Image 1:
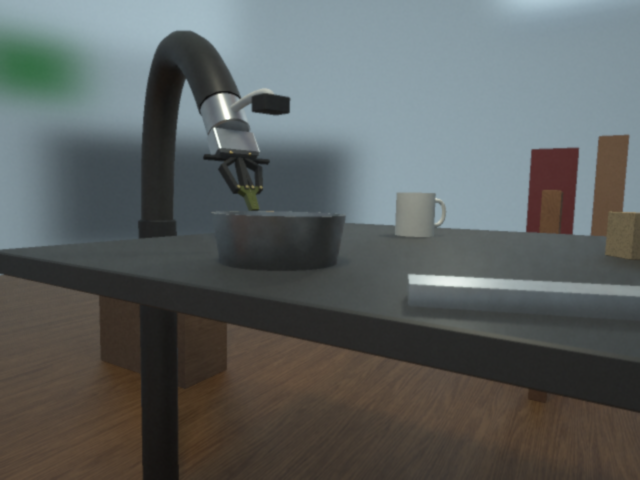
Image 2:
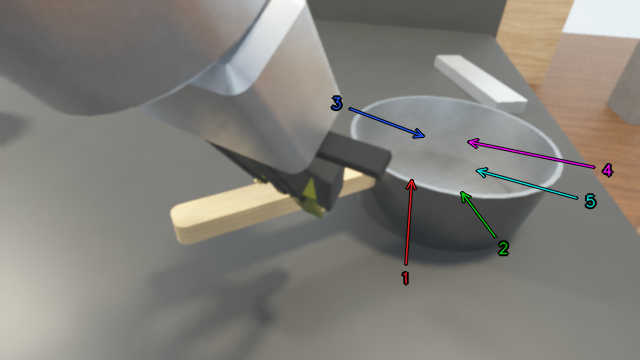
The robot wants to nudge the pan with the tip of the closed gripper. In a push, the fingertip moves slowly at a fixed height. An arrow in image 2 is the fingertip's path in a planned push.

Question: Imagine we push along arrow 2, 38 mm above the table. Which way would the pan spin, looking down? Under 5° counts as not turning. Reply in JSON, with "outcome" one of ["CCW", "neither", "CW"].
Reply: {"outcome": "neither"}

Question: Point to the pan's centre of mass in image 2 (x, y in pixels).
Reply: (433, 176)
